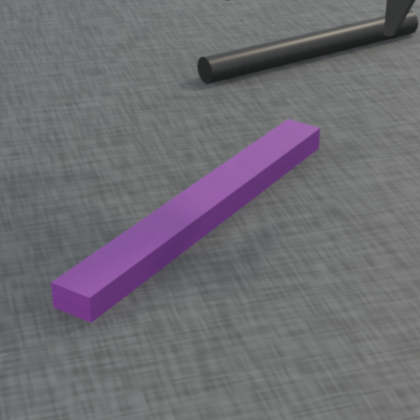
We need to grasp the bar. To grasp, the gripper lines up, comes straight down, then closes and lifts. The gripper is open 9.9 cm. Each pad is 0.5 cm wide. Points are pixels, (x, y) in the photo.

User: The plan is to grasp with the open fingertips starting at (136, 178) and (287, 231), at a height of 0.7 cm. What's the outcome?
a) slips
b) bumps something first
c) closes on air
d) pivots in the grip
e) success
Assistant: e
